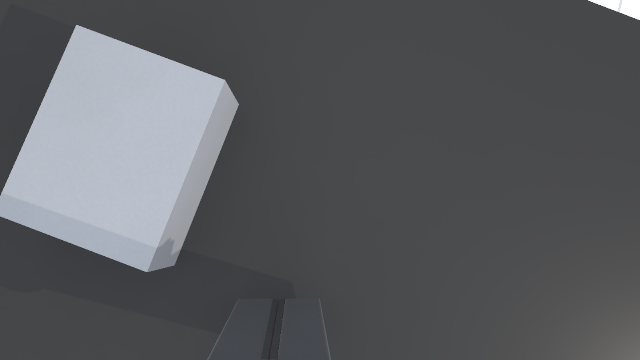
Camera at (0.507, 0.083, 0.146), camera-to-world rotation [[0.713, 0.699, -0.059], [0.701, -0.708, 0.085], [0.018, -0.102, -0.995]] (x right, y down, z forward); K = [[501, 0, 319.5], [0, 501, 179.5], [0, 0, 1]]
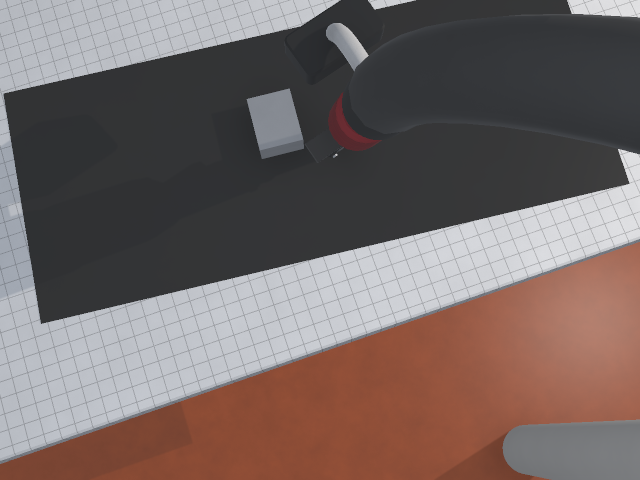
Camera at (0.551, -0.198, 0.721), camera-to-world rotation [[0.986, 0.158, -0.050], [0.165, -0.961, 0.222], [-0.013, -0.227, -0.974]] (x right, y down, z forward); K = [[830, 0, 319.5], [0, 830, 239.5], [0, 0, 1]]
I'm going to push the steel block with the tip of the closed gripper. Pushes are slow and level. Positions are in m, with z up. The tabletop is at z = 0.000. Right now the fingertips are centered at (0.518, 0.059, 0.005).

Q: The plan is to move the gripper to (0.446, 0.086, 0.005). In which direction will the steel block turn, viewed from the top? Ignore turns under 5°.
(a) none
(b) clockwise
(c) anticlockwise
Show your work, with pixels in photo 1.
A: The push goes from (279, 322) to (166, 72).
In photo 1, it goes mostly up.
The center of mass is at (128, 153). Projected to the push's height, it's at (137, 156).
The push's line passes right of the center of mass.
Pushing up, right of the center of mass, turns it counterclockwise.
Answer: c

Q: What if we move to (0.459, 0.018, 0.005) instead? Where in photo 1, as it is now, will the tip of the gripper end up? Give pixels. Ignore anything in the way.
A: (16, 278)
